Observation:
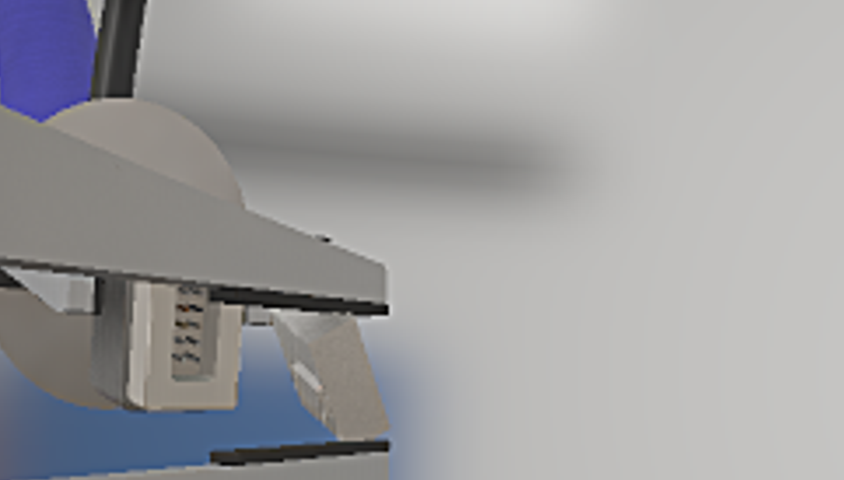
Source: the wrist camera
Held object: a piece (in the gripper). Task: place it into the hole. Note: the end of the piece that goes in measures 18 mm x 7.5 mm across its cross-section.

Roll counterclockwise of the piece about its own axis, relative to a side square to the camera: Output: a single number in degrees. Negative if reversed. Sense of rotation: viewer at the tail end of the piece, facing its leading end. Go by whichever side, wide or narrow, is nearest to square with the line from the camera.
-25

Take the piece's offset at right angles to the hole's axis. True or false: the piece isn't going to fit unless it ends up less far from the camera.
True

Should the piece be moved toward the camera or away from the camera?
toward the camera

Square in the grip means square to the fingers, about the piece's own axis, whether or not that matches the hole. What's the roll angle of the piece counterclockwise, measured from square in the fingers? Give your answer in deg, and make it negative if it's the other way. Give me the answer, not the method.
31

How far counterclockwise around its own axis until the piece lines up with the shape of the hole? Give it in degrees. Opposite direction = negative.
-31

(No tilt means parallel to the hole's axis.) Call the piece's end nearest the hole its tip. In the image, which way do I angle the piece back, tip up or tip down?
Tip down

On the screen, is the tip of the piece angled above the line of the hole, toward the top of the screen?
Yes

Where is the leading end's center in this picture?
x=304, y=345

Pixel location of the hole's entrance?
x=197, y=319

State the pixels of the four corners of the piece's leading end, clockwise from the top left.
x=266, y=306, x=308, y=283, x=340, y=381, x=301, y=405

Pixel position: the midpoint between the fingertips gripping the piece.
x=375, y=377

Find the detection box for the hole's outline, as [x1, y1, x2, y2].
[170, 255, 225, 381]

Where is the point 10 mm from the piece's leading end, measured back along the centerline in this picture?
x=331, y=370

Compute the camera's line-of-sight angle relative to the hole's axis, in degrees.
25°

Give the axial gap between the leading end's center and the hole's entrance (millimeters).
12 mm

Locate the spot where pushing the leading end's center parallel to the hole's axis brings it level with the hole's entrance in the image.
x=271, y=334

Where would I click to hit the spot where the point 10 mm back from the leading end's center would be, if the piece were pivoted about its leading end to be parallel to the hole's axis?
x=335, y=355

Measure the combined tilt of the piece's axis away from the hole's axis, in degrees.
13°
